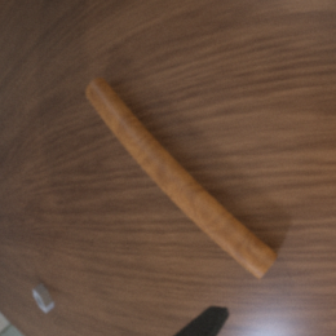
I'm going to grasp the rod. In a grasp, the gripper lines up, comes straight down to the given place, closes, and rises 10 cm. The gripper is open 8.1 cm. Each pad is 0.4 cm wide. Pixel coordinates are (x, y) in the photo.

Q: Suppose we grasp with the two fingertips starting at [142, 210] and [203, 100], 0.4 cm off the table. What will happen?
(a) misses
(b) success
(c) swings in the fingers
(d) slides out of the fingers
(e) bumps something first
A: b
